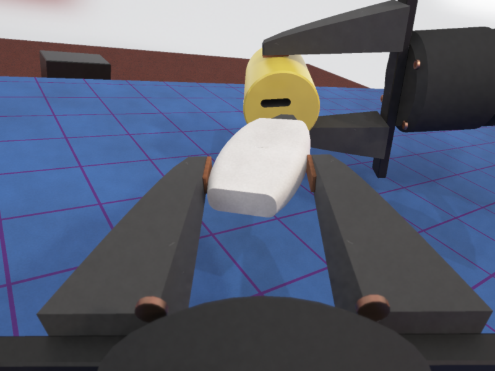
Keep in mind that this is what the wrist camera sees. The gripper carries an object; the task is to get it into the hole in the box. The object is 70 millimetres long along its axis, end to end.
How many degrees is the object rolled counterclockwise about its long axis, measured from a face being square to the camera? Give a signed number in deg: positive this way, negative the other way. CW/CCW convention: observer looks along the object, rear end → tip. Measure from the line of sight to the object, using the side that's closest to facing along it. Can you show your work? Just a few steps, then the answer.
Across its tip, its midline runs from [280, 115] to [294, 116]
Square to the camera, that would run from [280, 112] to [293, 119]
So it's rolled about 27° counterclockwise
Final answer: 27
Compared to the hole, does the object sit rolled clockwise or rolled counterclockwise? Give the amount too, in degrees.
1° counterclockwise
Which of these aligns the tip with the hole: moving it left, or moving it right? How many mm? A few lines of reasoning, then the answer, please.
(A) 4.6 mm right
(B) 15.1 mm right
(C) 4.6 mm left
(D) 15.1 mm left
Tip at [287, 115], hole at [275, 102]
Gap along the axis ≈ 19.5 mm
Pushed straight in, it lands at [284, 100]
Its miss has a component of 8.9 px right
Scale that way ≈ 1.93 px/mm
Offset = 8.9 / 1.93 = 4.6 mm
Final answer: C
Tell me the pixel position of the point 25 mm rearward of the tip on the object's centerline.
[274, 139]
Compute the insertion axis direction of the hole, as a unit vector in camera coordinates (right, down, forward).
[0.01, -0.55, 0.83]
